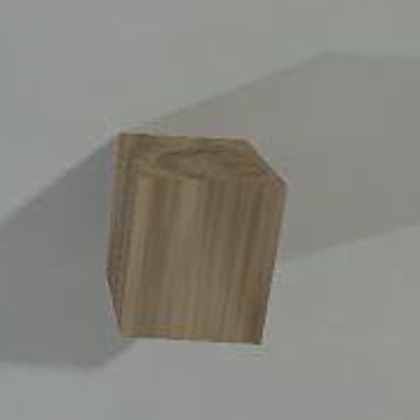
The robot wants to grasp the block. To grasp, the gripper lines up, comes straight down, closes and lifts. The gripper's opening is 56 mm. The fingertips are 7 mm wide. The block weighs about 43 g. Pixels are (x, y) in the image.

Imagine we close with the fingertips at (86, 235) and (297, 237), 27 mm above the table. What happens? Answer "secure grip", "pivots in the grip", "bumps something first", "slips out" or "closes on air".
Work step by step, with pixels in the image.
Way in: clear.
The fingers overlap it by 20 mm from their tips.
Width at the pads: 36 mm
Once gripped, the pads press on it head-on.
Weight: about 43 g
Center of mass: (187, 233), 1 mm horizontally from the middle of where it's gripped
The pads can hold that.
Answer: secure grip
